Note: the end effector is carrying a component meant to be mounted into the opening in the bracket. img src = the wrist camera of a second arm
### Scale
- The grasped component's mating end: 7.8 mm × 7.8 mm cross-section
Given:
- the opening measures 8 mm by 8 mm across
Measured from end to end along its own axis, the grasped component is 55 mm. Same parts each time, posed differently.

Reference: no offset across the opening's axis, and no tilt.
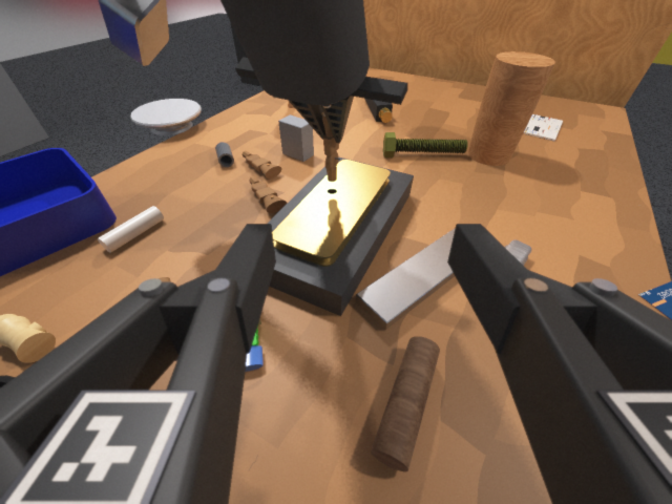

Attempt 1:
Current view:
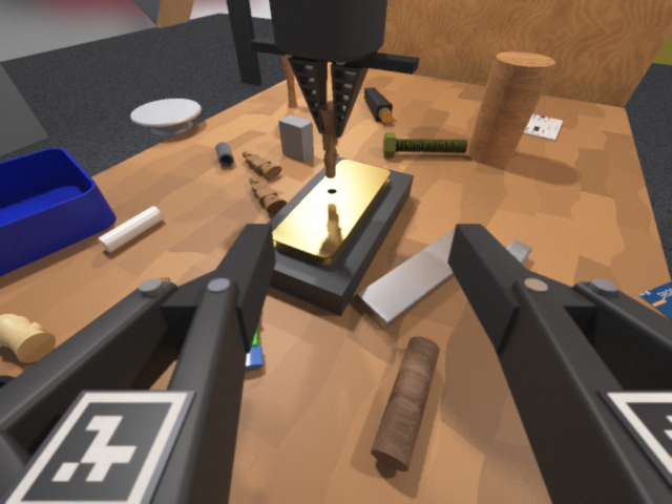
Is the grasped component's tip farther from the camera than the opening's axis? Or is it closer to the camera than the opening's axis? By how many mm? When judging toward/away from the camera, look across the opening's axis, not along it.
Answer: closer, 1.2 mm
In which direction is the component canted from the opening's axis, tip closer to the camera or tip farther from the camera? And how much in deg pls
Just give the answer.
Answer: closer, 2 degrees
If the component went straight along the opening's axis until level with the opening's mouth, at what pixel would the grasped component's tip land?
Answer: (330, 192)
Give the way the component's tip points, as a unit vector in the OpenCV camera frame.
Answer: [-0.01, 0.72, 0.69]

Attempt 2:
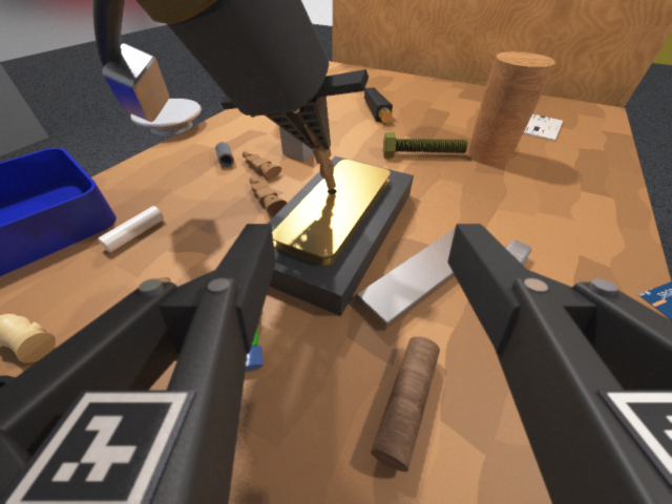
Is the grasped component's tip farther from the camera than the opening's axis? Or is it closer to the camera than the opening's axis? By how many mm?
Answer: closer, 0.1 mm
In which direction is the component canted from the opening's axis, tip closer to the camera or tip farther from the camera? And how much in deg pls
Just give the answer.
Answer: closer, 6 degrees
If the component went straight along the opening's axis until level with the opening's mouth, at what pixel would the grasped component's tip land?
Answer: (331, 191)
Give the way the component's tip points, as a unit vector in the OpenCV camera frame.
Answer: [0.23, 0.75, 0.61]

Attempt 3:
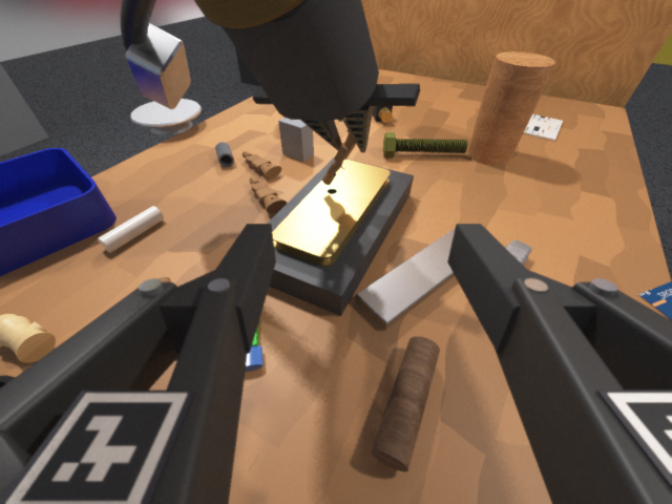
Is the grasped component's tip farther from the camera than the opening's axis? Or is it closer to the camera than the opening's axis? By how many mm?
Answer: farther, 1.3 mm
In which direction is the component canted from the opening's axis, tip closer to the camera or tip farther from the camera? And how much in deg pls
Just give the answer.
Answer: farther, 4 degrees
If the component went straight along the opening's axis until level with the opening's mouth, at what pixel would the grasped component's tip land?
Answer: (326, 190)
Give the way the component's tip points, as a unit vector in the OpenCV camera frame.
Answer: [-0.46, 0.58, 0.67]

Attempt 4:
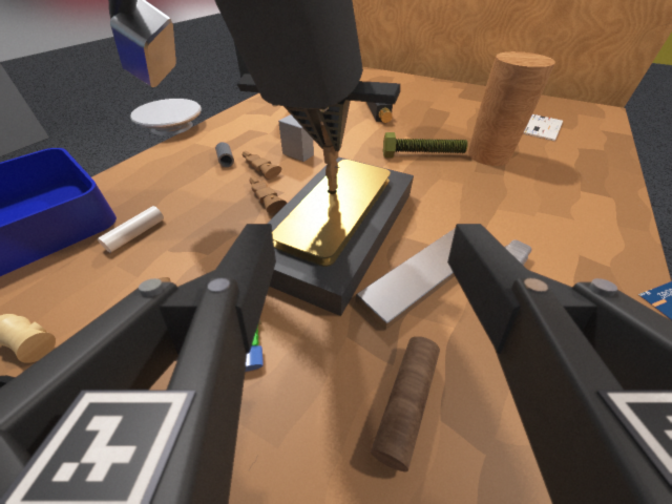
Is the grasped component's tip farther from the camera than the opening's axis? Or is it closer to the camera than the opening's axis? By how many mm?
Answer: closer, 1.1 mm
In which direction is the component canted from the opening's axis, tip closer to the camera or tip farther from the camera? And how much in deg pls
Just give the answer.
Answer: closer, 6 degrees
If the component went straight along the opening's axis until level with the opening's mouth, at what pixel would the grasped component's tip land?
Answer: (333, 192)
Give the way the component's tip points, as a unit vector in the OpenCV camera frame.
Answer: [0.04, 0.77, 0.64]

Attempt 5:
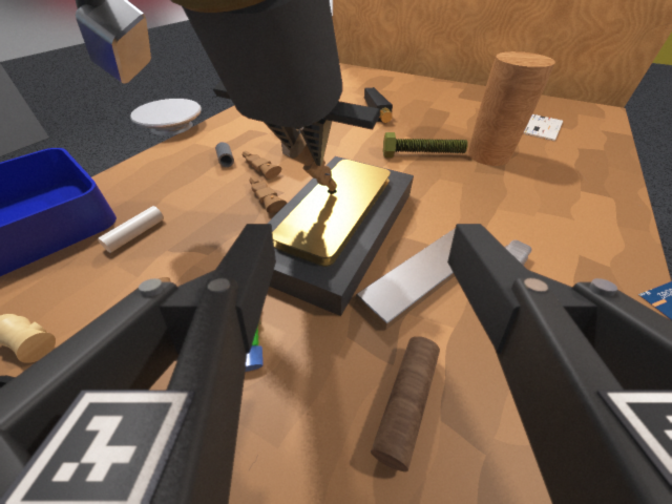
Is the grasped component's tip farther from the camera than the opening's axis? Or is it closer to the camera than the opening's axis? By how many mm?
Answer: closer, 0.9 mm
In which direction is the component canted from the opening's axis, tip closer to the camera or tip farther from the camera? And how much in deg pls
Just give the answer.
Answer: farther, 22 degrees
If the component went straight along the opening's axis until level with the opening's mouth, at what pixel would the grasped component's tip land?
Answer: (333, 191)
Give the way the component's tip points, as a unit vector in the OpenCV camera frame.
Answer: [0.43, 0.34, 0.84]
